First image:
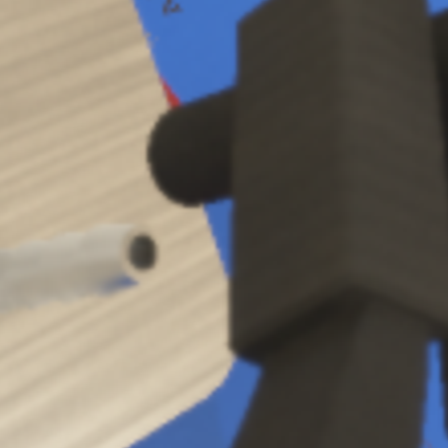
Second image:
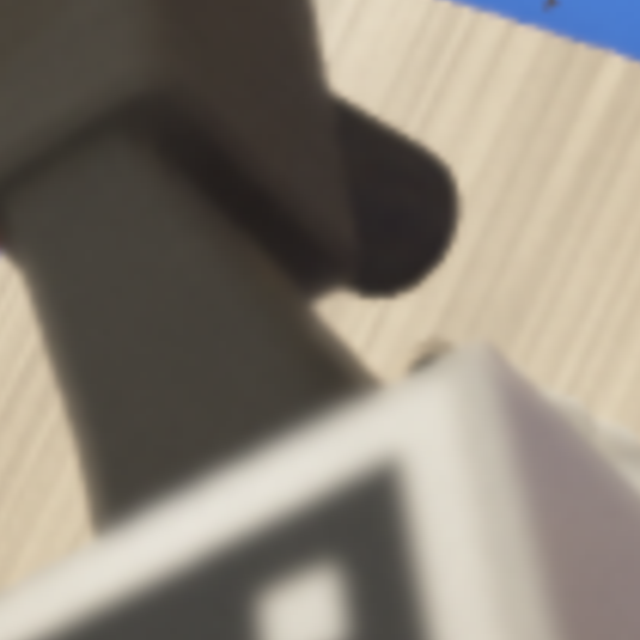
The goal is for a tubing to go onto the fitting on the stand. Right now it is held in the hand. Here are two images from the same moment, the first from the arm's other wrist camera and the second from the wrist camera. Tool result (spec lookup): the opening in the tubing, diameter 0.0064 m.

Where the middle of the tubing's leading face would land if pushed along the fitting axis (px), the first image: (181, 157)
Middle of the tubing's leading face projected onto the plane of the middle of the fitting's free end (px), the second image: (401, 228)
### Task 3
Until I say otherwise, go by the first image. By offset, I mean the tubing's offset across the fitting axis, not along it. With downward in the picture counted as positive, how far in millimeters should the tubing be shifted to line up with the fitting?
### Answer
+7.0 mm
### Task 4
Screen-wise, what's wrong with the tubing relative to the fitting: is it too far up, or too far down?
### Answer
It's too far up on the screen.
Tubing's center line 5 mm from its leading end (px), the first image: (217, 146)
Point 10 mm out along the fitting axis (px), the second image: (325, 328)
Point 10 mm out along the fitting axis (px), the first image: (207, 240)
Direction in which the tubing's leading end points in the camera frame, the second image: [0.64, 0.37, 0.67]
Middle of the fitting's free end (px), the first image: (143, 252)
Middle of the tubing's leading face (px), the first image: (187, 155)
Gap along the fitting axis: 1.1 mm
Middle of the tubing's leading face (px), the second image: (391, 221)
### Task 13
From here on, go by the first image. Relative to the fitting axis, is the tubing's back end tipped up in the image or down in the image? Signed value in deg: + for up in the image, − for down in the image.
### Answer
1
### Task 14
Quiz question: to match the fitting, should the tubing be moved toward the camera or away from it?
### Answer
Toward it
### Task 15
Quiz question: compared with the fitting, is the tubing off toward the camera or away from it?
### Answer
Away from it
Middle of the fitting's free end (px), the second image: (429, 383)
